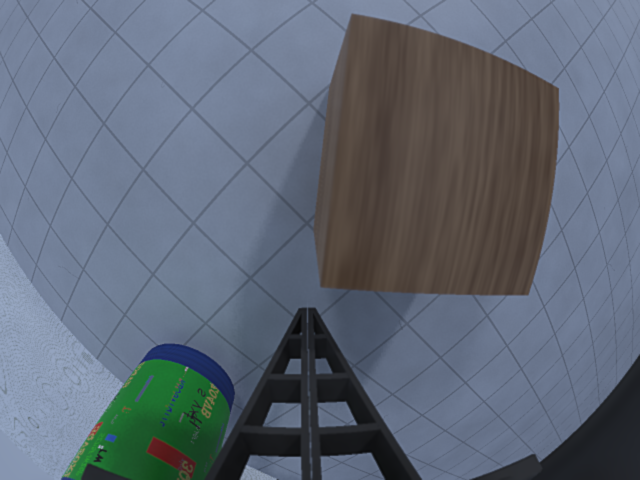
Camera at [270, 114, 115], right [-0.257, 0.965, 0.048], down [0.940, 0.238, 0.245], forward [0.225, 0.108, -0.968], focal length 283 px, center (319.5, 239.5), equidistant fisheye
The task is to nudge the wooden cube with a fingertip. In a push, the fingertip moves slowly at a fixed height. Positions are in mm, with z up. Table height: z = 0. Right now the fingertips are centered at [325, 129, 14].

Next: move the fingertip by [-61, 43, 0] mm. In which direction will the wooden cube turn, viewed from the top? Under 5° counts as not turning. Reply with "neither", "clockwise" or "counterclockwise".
counterclockwise
